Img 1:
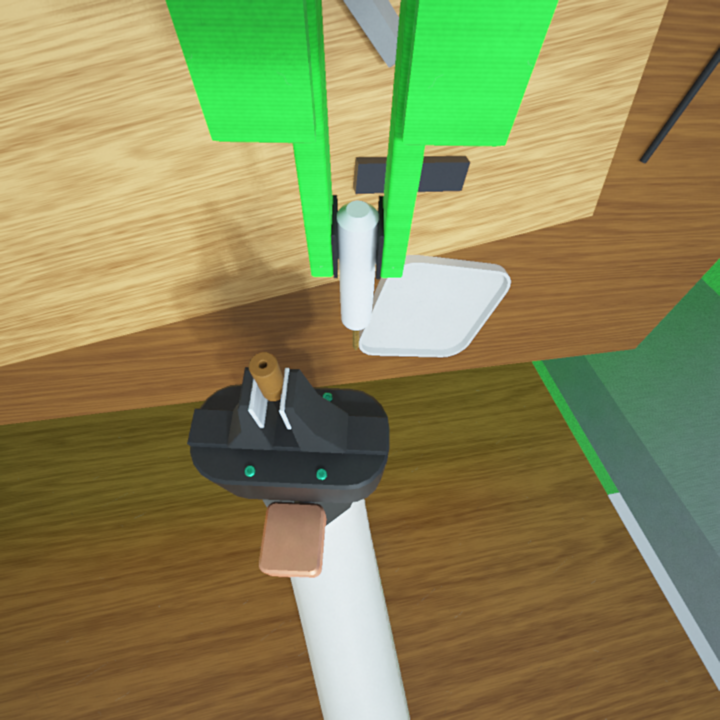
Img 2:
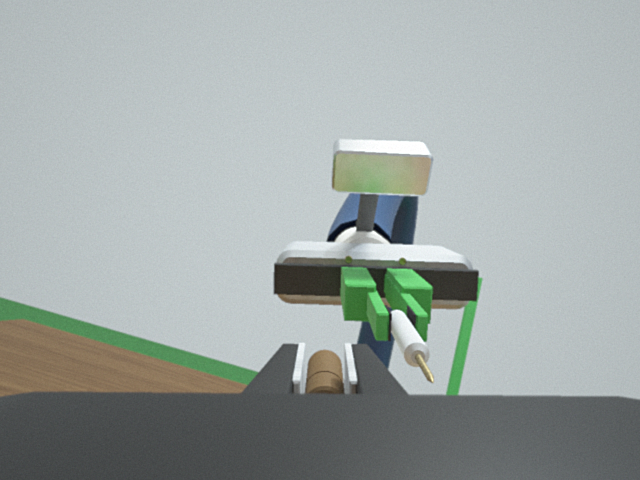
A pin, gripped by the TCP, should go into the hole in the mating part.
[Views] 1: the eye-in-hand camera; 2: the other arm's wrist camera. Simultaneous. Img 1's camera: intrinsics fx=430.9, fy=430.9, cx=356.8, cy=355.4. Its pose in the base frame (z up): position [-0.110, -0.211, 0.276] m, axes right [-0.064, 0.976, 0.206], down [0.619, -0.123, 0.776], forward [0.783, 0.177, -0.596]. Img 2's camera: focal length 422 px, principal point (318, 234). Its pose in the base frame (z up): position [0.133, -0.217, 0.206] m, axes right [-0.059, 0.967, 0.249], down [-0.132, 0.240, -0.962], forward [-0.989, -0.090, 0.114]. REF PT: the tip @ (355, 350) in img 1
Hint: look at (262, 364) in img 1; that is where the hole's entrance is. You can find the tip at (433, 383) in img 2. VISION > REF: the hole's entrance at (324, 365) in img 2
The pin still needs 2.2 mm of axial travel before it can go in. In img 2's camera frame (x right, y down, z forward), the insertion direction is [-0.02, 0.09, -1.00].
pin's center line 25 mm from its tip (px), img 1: (356, 311)
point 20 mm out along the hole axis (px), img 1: (250, 336)
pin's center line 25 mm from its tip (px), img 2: (414, 351)
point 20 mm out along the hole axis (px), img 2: (324, 341)
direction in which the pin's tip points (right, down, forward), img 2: [-0.02, 0.09, -1.00]
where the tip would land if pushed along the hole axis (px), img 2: (435, 386)
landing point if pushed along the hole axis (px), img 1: (355, 352)
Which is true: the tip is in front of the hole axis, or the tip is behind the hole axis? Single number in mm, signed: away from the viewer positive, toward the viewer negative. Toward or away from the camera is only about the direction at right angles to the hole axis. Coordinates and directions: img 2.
15
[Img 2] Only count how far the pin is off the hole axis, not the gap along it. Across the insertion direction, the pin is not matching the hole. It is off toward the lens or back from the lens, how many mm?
Back from the lens, 15 mm.
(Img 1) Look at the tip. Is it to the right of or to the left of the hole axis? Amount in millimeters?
32 mm right
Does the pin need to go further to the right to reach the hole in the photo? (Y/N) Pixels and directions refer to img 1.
N
